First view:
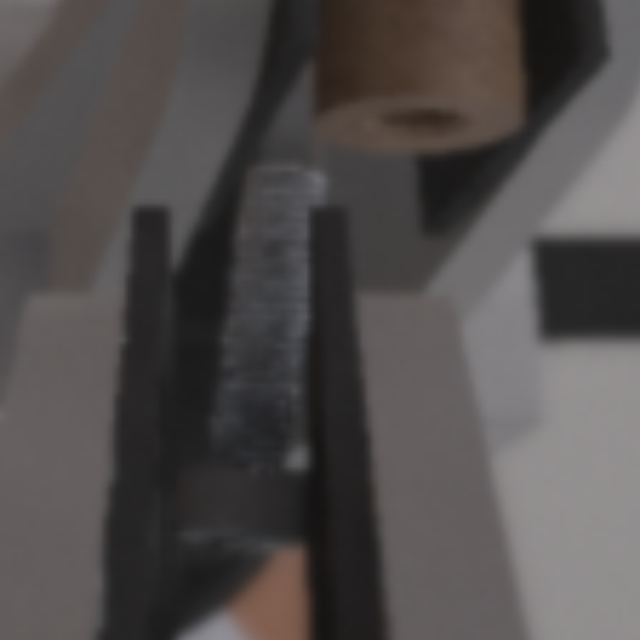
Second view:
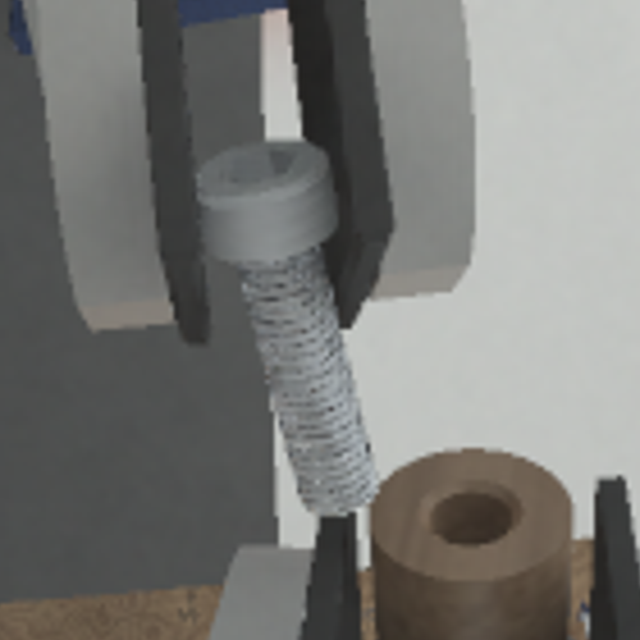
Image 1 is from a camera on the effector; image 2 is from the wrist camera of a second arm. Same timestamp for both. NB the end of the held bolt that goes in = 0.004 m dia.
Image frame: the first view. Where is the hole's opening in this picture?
(418, 124)
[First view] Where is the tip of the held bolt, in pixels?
(286, 177)
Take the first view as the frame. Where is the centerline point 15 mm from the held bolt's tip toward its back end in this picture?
(245, 479)
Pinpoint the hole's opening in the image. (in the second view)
(470, 511)
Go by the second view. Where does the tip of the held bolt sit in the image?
(339, 492)
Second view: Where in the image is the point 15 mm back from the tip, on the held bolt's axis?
(272, 227)
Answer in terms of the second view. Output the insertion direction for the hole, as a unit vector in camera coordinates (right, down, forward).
[0.01, 0.92, 0.39]
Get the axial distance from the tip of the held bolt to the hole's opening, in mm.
2.6 mm
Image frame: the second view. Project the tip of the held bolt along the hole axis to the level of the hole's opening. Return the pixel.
(343, 531)
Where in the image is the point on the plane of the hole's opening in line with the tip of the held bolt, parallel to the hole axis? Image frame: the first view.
(285, 127)
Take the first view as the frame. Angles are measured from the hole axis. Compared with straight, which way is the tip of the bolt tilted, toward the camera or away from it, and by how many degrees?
Away from the camera, 3.6°
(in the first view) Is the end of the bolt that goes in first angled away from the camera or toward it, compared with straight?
away
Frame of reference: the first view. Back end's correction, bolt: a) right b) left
a
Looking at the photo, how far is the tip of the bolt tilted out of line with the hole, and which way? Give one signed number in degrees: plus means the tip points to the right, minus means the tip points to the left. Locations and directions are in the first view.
7.6°
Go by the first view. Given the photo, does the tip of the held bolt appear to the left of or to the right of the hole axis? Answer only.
left
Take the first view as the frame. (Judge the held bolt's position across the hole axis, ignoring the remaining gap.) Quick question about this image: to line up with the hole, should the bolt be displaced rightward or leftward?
It should be displaced rightward.
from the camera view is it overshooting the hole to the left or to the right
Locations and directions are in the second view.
to the left
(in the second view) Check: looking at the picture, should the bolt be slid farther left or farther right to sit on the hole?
Farther right
